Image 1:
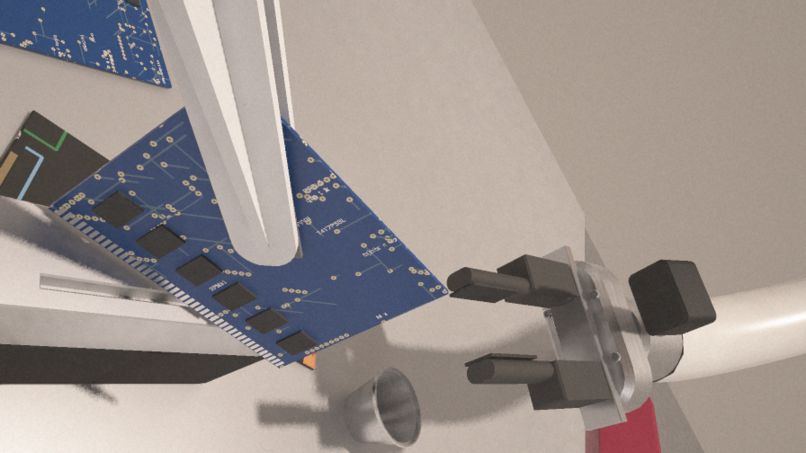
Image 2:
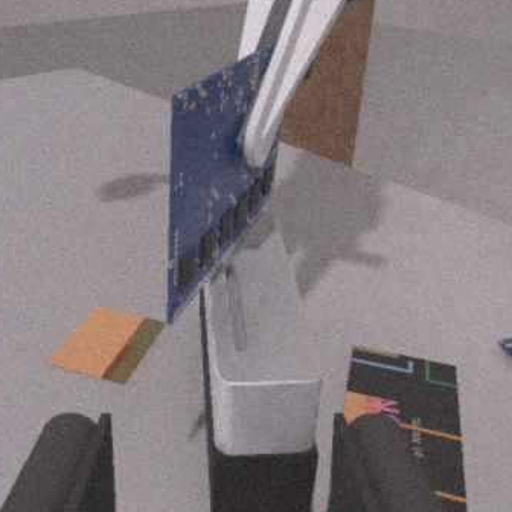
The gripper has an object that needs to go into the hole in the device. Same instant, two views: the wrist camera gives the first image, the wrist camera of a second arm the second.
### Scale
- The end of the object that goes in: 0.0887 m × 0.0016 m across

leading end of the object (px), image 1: [179, 297]
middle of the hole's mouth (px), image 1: [190, 301]
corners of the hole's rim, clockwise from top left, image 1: [44, 275], [287, 310], [289, 318], [44, 287]
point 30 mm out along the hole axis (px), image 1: [259, 266]
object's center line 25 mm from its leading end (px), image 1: [238, 265]
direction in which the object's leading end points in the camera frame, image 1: [-0.82, 0.42, 0.39]
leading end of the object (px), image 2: [227, 254]
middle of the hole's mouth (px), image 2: [228, 264]
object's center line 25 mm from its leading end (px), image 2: [233, 191]
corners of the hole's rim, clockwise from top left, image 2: [216, 208], [224, 208], [246, 348], [235, 348]
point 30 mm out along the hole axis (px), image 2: [231, 186]
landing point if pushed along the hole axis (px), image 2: [227, 257]
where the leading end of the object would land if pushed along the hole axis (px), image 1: [176, 299]
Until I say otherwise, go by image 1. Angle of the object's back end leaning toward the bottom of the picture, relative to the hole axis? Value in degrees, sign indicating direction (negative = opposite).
-1
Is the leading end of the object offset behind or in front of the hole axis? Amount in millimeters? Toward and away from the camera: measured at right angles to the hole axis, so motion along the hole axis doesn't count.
4 mm in front
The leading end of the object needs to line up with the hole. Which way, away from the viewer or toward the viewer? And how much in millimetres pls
4 mm away
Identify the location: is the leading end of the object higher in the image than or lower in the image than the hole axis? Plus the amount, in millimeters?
2 mm higher
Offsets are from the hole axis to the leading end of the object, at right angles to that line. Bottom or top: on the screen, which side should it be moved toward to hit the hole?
bottom
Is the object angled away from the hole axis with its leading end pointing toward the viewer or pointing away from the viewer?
toward
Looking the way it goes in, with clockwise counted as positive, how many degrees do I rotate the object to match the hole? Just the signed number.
-27
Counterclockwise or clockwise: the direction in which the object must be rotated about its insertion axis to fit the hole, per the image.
counterclockwise
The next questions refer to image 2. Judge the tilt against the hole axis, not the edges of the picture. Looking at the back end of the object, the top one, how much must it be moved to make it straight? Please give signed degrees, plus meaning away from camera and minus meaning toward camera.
+2°
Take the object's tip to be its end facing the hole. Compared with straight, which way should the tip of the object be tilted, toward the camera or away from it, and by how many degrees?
Toward the camera, 2°
